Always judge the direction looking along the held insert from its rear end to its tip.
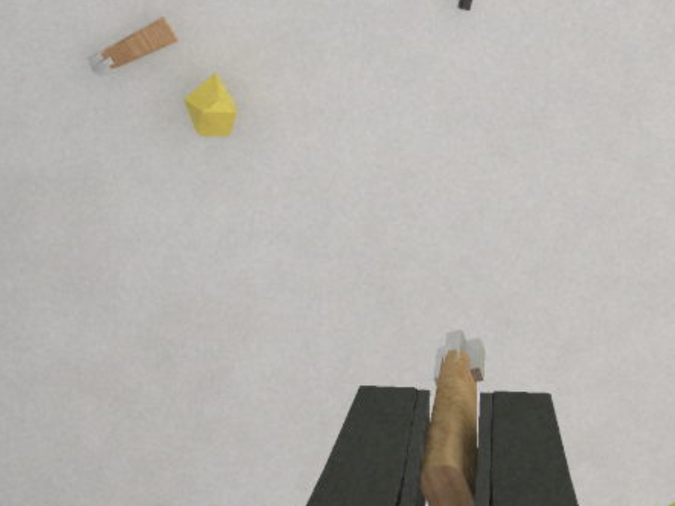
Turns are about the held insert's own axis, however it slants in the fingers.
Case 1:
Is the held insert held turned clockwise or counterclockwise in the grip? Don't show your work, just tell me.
Counterclockwise
